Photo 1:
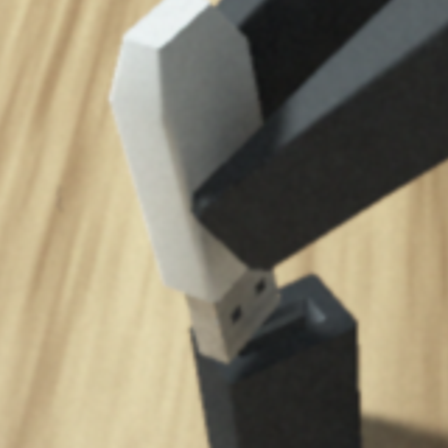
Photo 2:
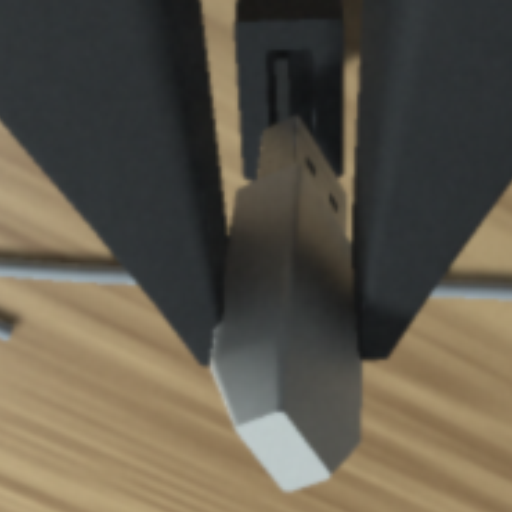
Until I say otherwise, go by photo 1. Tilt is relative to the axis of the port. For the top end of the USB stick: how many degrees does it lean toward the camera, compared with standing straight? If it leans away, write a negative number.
-2°

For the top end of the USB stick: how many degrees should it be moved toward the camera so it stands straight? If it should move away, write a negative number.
+2°

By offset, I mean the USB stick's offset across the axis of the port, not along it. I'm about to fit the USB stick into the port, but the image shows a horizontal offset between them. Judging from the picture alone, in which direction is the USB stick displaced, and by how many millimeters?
Left, 4.1 mm.

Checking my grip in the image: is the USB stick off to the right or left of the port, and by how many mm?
Left, 4.1 mm

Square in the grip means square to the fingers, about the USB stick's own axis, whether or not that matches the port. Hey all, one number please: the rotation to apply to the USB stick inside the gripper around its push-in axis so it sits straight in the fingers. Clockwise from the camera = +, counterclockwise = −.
27°

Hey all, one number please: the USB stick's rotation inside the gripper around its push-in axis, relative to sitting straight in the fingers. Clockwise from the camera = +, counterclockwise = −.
-27°

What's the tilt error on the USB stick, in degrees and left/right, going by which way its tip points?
5° right

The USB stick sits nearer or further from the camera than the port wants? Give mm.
Nearer, 3.5 mm.

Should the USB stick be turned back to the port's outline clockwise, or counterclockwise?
clockwise
